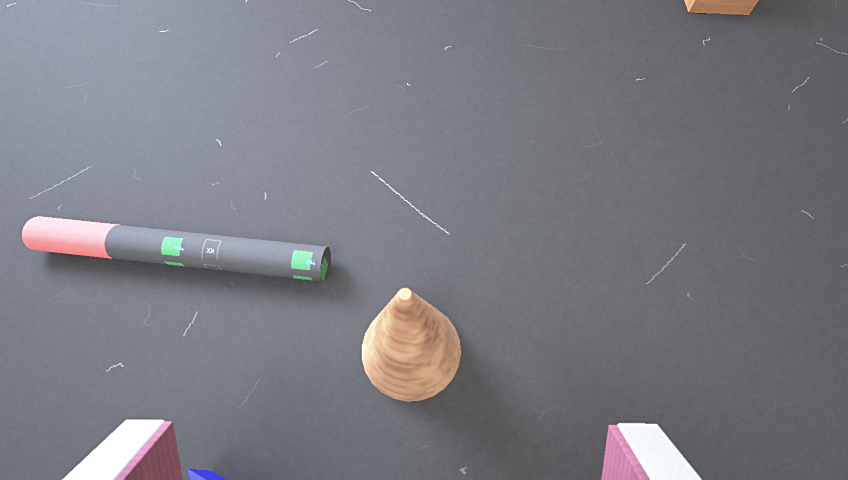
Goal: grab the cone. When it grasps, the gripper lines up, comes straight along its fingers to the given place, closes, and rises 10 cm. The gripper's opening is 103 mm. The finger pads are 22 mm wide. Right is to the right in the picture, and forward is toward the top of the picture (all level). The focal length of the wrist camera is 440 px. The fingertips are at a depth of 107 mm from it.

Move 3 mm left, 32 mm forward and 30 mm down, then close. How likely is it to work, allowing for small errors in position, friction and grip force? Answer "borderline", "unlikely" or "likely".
unlikely

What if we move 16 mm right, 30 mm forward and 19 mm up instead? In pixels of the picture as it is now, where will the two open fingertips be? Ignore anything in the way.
(243, 314) and (673, 316)

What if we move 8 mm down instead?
(195, 459) and (592, 463)

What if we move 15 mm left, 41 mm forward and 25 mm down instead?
(205, 329) and (508, 330)

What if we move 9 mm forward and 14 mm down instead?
(213, 424) and (579, 427)

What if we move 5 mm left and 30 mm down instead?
(210, 464) and (551, 466)

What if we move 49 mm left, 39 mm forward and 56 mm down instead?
(153, 358) and (411, 359)

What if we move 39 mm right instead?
(338, 457) and (764, 461)
